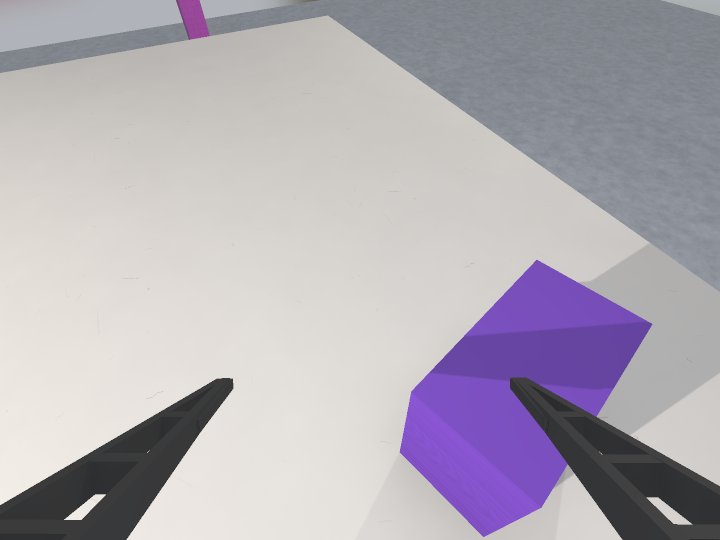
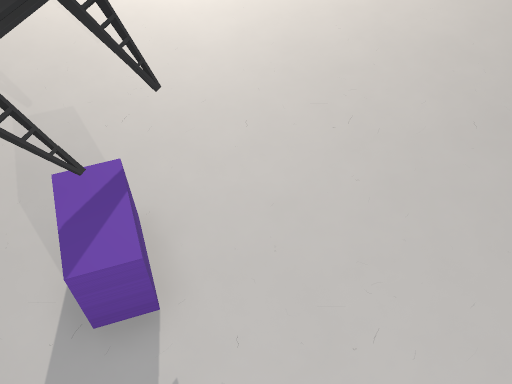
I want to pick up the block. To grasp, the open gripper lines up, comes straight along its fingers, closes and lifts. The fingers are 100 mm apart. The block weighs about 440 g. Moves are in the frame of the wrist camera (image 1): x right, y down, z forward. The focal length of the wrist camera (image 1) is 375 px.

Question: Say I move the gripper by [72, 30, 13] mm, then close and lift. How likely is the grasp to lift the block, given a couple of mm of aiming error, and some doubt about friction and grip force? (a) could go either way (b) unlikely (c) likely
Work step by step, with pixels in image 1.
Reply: Open fingertips: [423, 449] and [678, 449]
Their height above the table: 72 mm
Way in: clear.
The fingers overlap it by 23 mm from their tips.
They meet a corner or a slope.
That's too steep for friction to hold.
Answer: b
